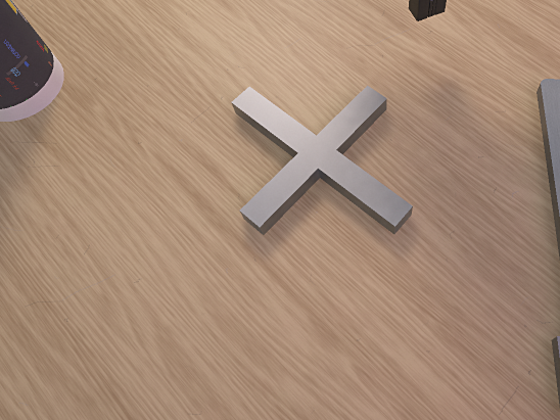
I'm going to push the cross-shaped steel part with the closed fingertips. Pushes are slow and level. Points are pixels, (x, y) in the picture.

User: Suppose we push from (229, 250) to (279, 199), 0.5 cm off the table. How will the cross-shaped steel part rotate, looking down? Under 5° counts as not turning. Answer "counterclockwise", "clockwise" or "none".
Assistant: none
